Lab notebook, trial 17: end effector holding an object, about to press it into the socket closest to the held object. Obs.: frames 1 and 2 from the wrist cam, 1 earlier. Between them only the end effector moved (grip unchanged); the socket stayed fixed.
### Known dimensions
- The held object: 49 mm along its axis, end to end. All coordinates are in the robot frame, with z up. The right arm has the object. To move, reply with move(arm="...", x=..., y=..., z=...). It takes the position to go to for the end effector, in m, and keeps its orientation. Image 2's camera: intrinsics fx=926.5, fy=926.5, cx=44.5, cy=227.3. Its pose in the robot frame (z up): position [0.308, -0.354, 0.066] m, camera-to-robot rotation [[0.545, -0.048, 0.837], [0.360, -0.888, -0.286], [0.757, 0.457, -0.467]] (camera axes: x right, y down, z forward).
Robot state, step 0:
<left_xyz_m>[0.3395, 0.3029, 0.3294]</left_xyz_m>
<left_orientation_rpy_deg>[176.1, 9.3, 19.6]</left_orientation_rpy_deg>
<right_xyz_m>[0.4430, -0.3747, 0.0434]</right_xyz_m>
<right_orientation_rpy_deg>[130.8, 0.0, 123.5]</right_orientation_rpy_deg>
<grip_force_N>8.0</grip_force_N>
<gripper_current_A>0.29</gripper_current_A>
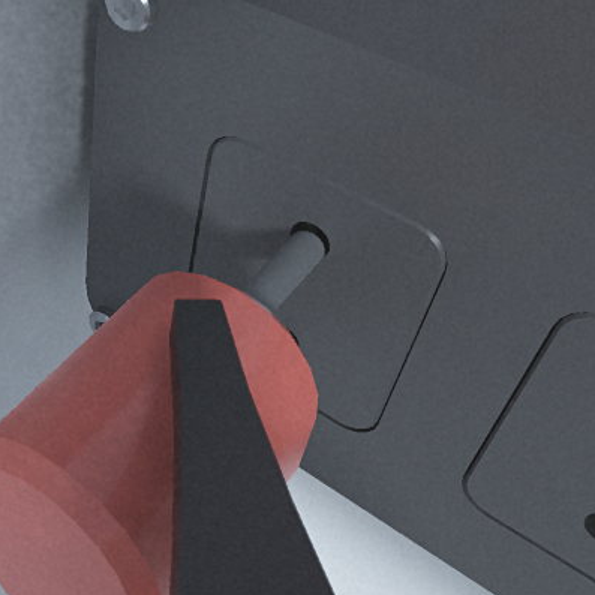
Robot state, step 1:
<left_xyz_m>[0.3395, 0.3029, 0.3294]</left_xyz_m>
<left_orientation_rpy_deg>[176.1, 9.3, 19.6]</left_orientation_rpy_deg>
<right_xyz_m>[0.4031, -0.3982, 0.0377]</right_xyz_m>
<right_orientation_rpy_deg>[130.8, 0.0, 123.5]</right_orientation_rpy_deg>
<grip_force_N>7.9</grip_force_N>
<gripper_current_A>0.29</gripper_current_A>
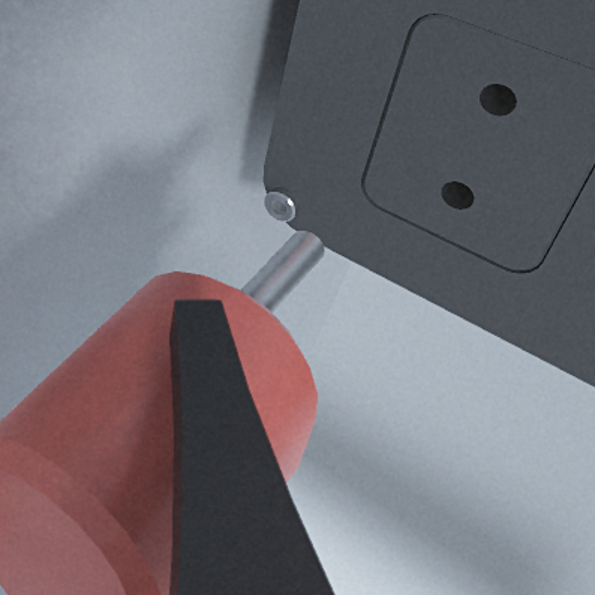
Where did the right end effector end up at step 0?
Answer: [0.4430, -0.3747, 0.0434]
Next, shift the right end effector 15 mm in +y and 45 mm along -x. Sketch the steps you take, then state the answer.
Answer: Now at [0.4031, -0.3982, 0.0377]
Move by [-0.0450, 0.0150, 0.0000]
x: 0.4031 - 0.0450 = 0.3581
y: -0.3982 + 0.0150 = -0.3832
z: 0.0377 + 0.0000 = 0.0377
Answer: move(arm="right", x=0.3581, y=-0.3832, z=0.0377)
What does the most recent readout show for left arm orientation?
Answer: [176.1, 9.3, 19.6]
